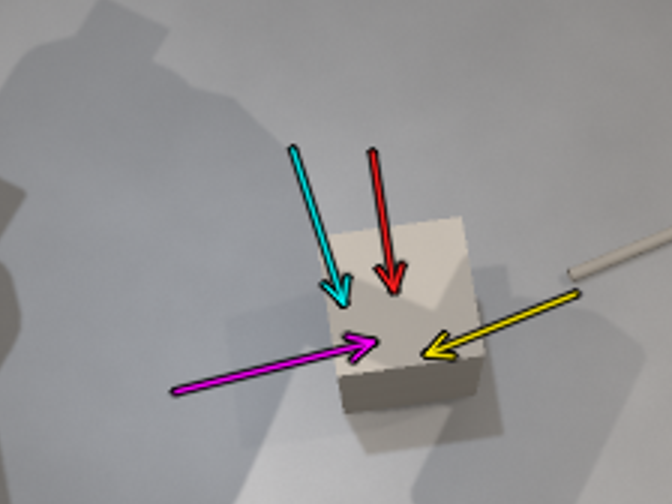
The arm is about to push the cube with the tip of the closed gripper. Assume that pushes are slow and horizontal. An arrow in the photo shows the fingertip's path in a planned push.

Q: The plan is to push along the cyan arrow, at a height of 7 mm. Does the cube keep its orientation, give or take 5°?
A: No
